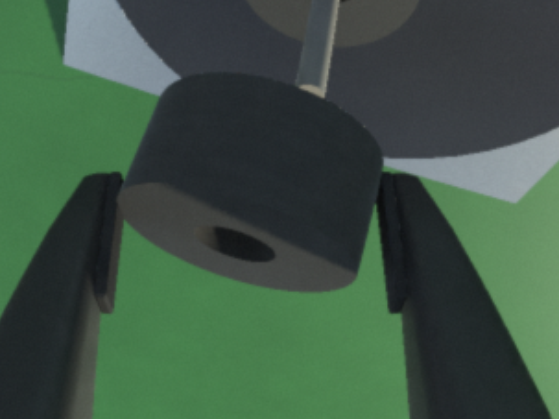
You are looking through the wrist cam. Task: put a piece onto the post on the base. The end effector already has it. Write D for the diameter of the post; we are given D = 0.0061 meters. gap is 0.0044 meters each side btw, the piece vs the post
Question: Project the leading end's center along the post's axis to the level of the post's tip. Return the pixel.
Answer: [279, 90]

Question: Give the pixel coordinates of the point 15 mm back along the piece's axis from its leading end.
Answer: [245, 212]

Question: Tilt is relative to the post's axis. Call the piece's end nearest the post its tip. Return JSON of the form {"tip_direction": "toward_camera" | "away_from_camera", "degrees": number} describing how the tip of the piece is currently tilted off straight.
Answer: {"tip_direction": "toward_camera", "degrees": 9}

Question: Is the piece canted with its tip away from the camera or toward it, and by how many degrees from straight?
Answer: Tip toward the camera, 9°

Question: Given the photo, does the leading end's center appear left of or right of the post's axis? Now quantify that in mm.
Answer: 5.9 mm left

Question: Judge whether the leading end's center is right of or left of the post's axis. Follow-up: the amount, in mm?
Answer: 5.9 mm left

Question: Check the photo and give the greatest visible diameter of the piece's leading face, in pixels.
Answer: 234

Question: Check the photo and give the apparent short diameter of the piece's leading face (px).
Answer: 108

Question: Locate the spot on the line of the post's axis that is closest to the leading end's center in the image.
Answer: [299, 146]

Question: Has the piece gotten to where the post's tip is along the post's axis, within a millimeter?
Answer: no

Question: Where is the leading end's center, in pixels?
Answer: [268, 141]

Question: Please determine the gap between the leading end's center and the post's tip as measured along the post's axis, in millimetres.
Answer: 12.8

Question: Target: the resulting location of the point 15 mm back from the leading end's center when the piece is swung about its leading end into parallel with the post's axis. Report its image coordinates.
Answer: [253, 208]

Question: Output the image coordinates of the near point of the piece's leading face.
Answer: [276, 79]

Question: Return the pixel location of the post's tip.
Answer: [309, 95]

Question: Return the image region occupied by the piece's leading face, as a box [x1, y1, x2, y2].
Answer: [158, 71, 383, 196]

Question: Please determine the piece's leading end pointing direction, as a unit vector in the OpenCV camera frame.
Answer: [0.29, -0.78, 0.56]
